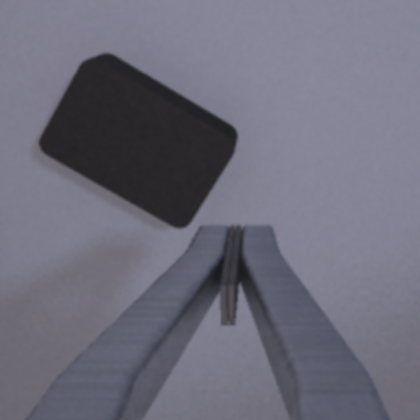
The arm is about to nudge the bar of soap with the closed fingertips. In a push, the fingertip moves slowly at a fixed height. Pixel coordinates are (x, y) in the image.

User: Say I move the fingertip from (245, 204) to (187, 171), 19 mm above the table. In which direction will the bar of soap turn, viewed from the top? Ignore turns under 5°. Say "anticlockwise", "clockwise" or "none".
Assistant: none

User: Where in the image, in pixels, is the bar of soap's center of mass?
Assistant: (142, 139)

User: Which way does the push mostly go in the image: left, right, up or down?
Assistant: left
